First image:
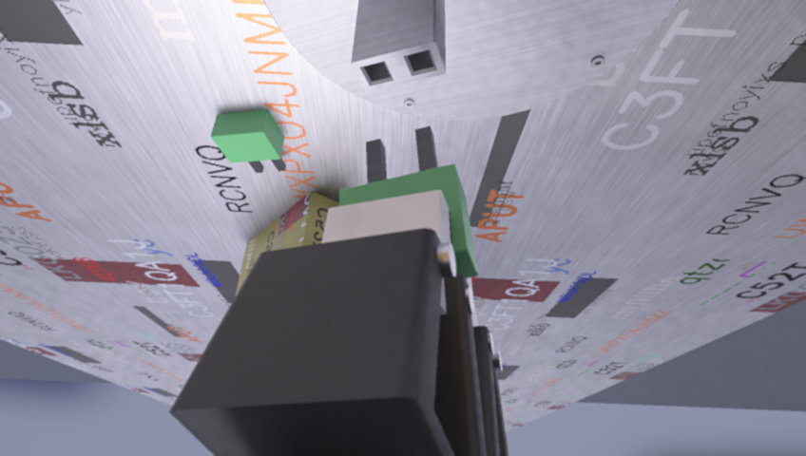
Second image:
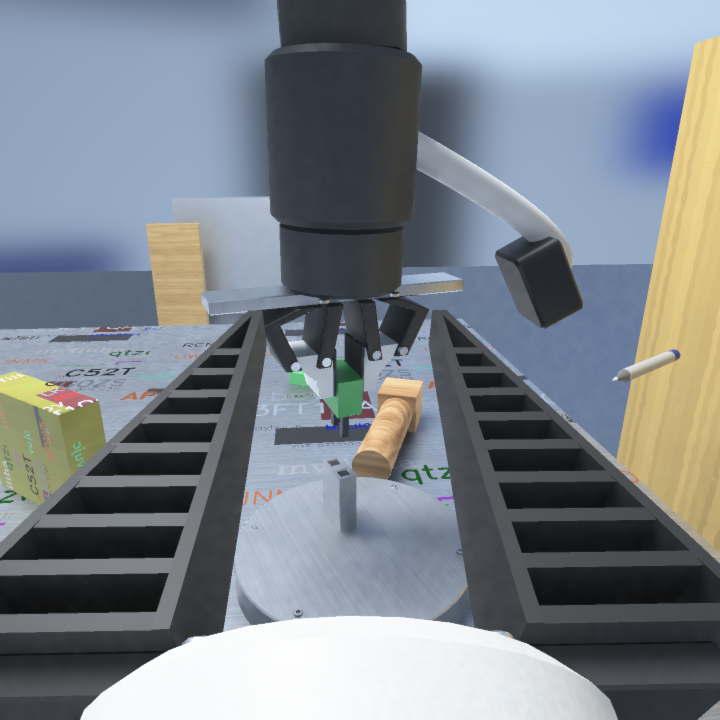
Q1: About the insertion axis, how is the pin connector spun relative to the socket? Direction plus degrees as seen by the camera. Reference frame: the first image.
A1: CW 3°
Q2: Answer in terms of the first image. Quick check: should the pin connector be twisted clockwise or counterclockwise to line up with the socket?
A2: counterclockwise
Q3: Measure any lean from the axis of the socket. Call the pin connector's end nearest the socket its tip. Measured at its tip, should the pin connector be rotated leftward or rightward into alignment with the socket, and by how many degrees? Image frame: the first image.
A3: Rightward, 6°
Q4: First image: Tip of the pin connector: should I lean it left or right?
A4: Right.
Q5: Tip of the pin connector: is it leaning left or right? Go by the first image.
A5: Left.
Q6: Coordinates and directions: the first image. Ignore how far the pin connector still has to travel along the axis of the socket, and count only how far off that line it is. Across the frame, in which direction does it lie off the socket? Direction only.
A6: right
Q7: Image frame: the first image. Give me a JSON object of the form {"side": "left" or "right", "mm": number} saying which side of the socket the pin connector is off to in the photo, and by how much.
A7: {"side": "right", "mm": 1.2}
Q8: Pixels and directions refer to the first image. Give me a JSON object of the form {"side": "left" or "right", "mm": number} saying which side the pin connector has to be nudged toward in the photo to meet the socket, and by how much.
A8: {"side": "left", "mm": 1.2}
